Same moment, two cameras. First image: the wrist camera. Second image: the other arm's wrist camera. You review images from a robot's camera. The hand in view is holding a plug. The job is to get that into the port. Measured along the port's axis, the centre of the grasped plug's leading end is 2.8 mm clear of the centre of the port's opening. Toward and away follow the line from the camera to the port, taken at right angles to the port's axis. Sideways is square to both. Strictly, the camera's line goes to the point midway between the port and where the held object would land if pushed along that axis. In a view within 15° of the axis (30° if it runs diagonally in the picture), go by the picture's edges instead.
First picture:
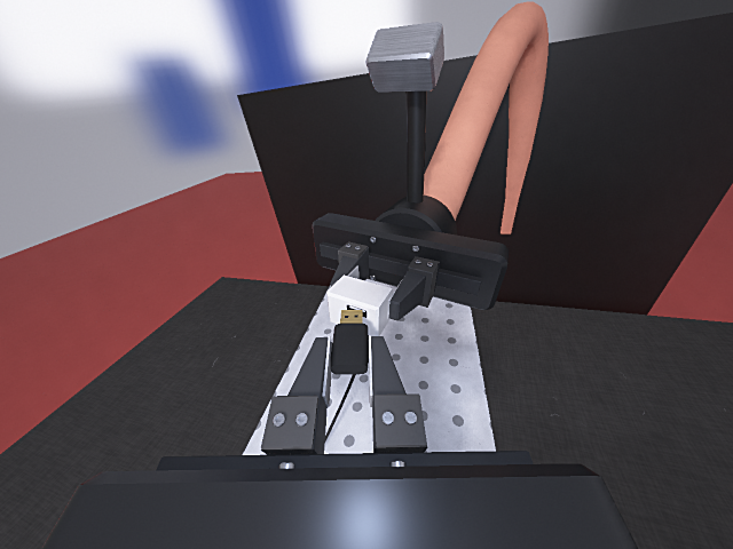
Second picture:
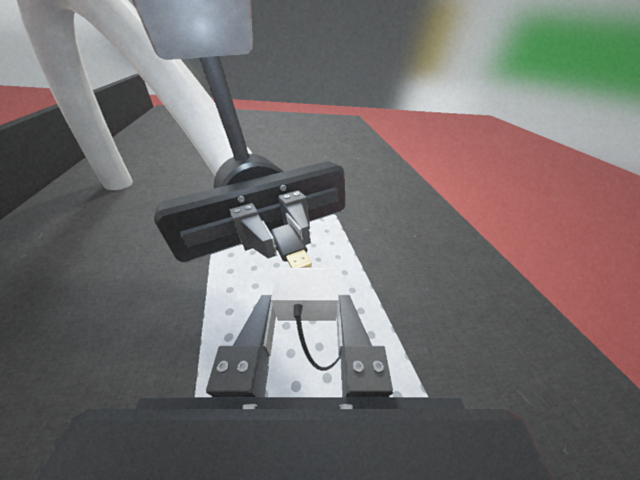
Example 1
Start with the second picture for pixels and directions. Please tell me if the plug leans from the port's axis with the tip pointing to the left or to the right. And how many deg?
27° right
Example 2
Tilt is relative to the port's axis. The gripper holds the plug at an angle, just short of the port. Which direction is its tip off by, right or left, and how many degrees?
Right, 27 degrees
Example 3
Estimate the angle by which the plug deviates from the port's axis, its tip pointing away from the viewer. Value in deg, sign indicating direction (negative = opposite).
-4
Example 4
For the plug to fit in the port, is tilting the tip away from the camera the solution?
Yes
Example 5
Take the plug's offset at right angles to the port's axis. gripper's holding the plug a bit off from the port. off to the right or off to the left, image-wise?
to the right
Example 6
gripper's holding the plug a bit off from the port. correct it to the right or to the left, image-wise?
to the left
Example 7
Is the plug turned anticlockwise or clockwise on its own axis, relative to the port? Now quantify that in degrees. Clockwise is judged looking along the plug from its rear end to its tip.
0°
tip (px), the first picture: (352, 312)
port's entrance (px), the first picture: (356, 311)
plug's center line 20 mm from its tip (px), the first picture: (350, 339)
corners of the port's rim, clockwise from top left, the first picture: (347, 304), (366, 310), (366, 317), (347, 311)
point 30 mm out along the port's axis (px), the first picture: (327, 347)
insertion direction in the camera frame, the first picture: [0.44, -0.49, 0.75]
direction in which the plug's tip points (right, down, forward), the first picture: [-0.01, -0.56, 0.83]
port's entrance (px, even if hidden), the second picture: (300, 273)
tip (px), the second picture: (303, 268)
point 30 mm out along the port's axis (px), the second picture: (303, 237)
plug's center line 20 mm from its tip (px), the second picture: (290, 246)
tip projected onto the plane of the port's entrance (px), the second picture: (302, 272)
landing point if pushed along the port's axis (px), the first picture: (354, 309)
